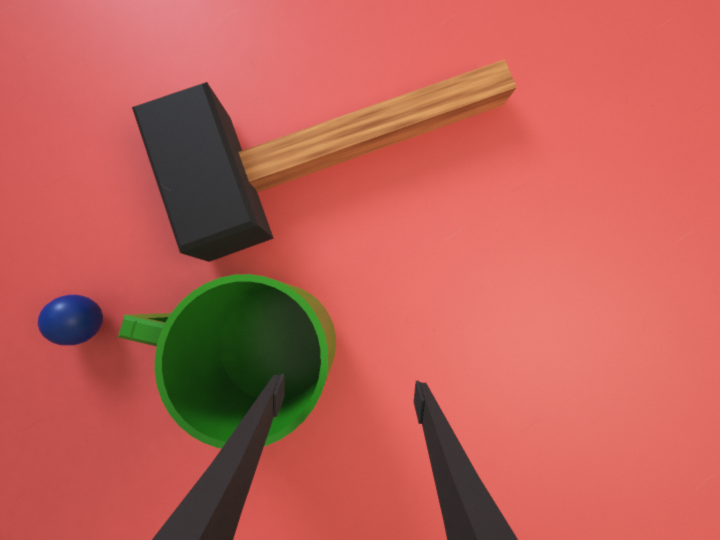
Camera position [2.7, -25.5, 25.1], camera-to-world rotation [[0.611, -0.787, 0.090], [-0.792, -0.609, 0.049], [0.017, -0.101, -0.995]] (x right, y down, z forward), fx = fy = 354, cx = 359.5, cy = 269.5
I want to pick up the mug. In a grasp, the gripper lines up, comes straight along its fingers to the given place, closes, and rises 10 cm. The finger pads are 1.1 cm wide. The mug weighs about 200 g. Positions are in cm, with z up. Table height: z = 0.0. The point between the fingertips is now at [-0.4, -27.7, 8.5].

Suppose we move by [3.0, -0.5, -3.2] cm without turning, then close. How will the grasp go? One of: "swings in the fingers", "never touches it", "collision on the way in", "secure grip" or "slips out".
collision on the way in

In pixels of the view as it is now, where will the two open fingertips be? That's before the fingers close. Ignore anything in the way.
[337, 332] and [443, 337]
